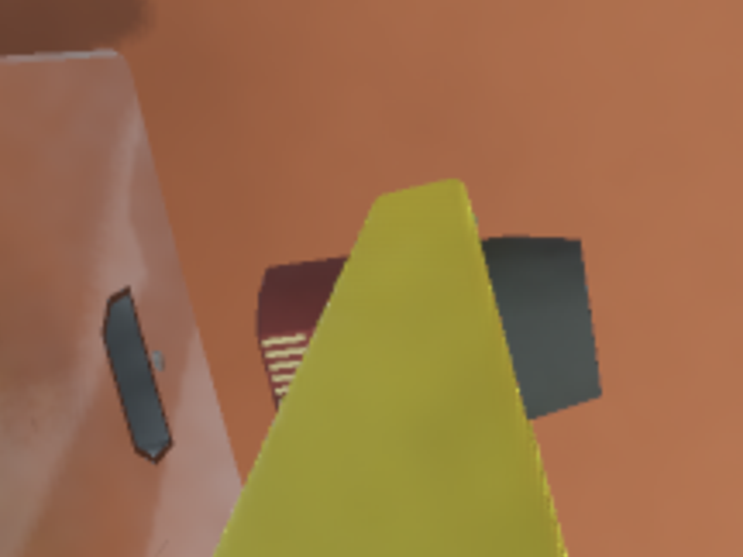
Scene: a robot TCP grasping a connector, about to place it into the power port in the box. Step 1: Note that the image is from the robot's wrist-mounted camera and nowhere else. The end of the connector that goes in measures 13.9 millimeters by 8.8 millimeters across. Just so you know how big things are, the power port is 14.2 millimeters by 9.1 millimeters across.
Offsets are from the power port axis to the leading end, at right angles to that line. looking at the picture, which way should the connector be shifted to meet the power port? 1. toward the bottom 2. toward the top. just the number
2
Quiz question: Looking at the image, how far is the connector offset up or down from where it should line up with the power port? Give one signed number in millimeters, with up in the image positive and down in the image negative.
-1 mm
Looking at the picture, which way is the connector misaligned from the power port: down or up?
Down
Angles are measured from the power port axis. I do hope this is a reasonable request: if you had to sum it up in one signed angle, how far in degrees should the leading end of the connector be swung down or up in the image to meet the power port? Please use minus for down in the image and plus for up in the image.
-5°
